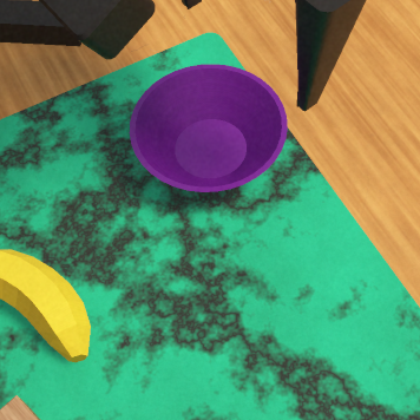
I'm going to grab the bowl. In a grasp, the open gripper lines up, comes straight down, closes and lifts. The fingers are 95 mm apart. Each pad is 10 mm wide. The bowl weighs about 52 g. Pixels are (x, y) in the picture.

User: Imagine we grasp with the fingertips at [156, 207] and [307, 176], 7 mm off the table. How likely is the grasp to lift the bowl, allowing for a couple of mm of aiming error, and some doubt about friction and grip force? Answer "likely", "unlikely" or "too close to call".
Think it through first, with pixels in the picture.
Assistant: Way in: clear.
The fingers overlap it by 22 mm from their tips.
They only catch its edge, so the first finger pushes it aside.
Answer: unlikely
